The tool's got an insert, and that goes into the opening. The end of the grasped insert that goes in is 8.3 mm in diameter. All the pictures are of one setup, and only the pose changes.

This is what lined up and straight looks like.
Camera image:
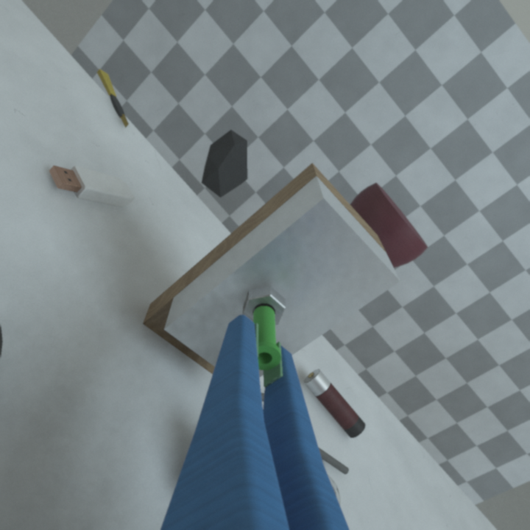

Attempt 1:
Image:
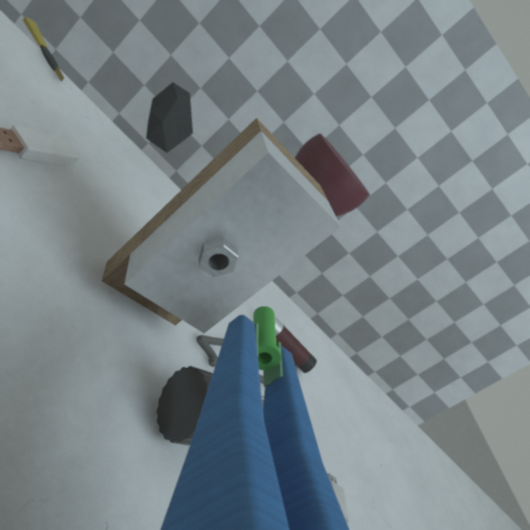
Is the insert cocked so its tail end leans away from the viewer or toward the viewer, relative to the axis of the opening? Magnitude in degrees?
toward, 7°
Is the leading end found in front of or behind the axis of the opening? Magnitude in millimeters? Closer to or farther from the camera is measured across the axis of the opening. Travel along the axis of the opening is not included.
behind, 8.5 mm
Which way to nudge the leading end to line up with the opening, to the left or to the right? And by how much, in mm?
left, 15.1 mm
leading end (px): x=263, y=314
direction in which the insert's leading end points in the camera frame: [-0.01, -0.52, 0.86]

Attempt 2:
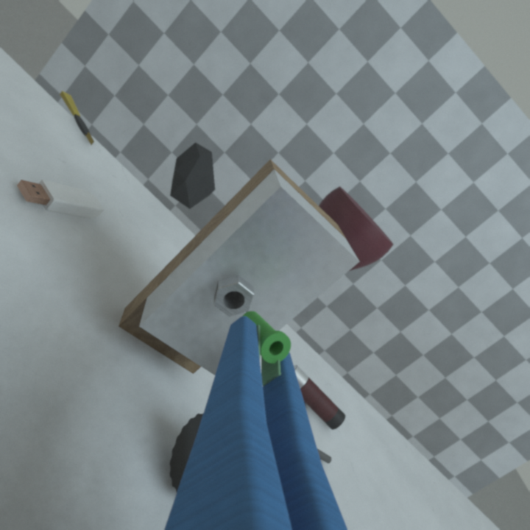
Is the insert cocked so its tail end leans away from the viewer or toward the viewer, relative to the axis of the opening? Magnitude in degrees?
toward, 10°
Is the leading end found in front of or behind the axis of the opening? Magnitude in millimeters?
behind, 2.3 mm
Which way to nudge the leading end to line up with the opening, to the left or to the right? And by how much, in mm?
left, 5.7 mm
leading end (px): x=250, y=320
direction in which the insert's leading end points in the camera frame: [-0.40, -0.27, 0.87]

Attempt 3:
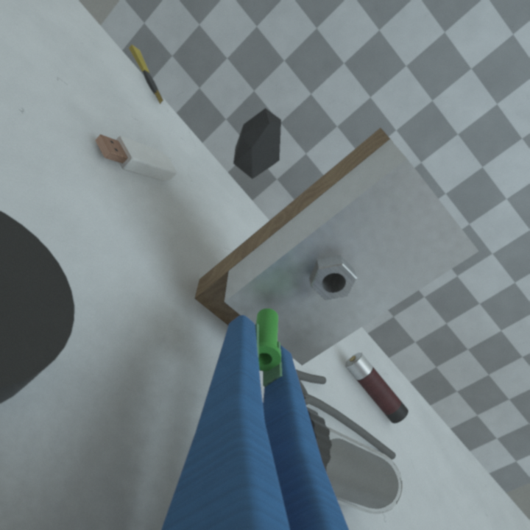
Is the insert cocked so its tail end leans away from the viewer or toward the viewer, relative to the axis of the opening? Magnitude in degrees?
toward, 3°
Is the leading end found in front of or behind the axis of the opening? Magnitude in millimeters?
behind, 12.5 mm
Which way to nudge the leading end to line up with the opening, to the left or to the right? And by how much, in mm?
right, 26.1 mm
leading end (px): x=267, y=317
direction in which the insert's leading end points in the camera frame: [0.05, -0.49, 0.87]

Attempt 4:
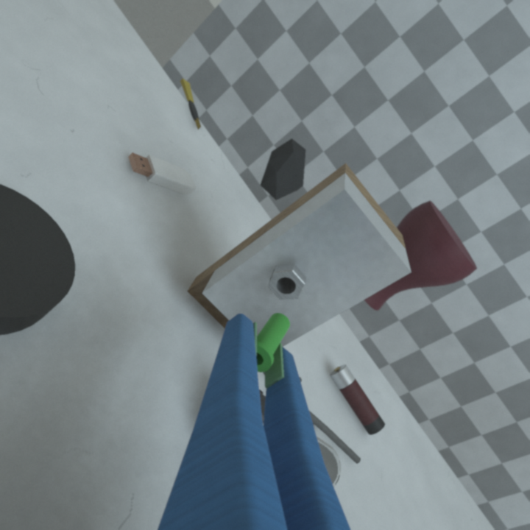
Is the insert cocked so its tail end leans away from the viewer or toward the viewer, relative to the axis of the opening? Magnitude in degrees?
toward, 1°
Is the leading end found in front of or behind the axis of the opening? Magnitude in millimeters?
in front, 1.8 mm
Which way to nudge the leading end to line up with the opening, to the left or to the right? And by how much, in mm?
left, 1.1 mm
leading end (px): x=279, y=322
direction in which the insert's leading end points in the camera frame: [0.37, -0.40, 0.84]

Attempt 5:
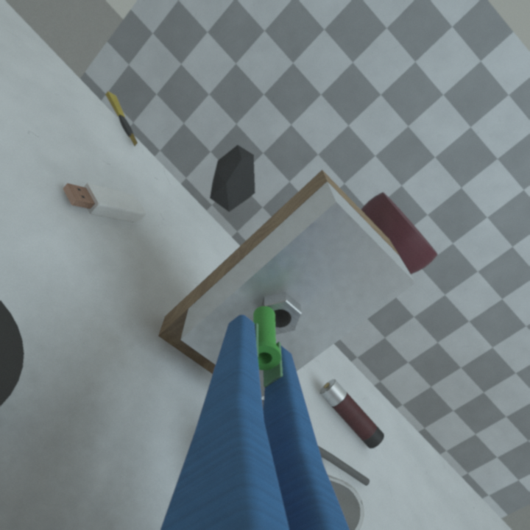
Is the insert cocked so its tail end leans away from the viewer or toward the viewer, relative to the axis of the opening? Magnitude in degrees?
away, 2°
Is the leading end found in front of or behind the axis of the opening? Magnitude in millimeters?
in front, 2.3 mm
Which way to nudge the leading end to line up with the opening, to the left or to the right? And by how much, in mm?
right, 6.2 mm
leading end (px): x=263, y=314
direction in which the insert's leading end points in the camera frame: [-0.01, -0.52, 0.86]

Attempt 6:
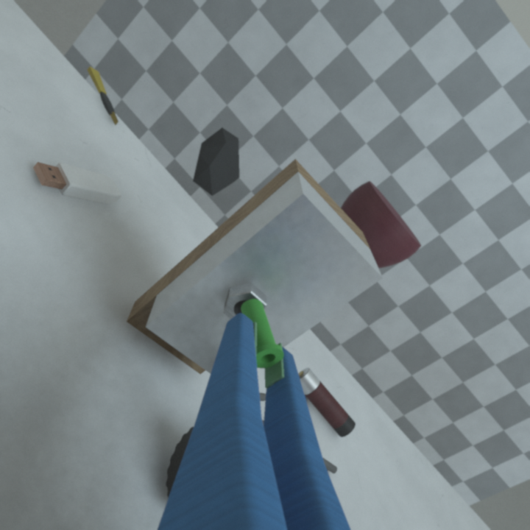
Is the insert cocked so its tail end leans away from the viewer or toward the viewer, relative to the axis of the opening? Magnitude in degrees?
away, 12°
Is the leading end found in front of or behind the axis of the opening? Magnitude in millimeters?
in front, 2.6 mm
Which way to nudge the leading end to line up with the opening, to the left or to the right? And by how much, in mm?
left, 2.5 mm
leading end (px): x=251, y=306
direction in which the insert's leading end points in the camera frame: [-0.25, -0.67, 0.69]

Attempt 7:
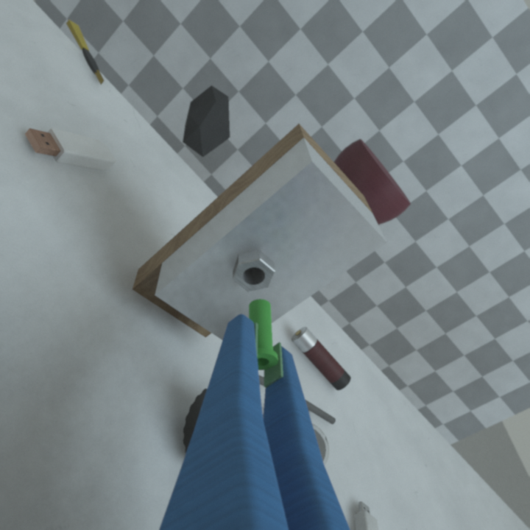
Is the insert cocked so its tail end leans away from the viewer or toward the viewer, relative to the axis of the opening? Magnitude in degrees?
away, 11°
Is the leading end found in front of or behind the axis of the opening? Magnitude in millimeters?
behind, 4.8 mm
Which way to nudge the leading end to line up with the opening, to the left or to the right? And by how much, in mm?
left, 1.6 mm
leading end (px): x=259, y=305
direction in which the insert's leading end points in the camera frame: [-0.03, -0.73, 0.68]
